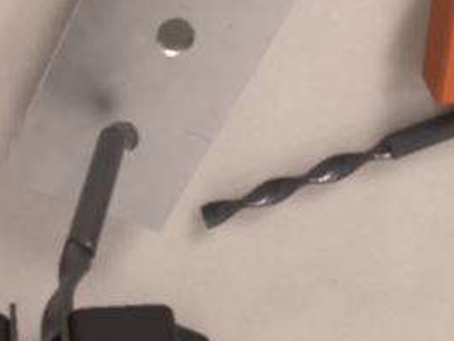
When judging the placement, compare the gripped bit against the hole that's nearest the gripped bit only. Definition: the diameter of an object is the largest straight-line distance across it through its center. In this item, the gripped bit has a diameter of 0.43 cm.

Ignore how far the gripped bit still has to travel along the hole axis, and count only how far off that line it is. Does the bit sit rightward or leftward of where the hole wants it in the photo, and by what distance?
Leftward, 1.1 mm

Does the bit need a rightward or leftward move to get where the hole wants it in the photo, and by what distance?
Rightward, 1.1 mm

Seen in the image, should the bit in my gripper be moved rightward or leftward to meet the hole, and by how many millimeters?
Rightward, 1.1 mm

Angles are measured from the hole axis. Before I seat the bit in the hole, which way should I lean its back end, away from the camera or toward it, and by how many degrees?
Toward the camera, by 3 degrees.

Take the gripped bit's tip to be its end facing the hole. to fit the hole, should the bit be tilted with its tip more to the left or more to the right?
left

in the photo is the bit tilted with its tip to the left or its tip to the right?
right

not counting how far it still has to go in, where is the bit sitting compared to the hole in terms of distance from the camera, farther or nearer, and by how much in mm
nearer, 2.7 mm

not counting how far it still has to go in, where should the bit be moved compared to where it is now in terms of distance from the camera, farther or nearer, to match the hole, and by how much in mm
farther, 2.7 mm
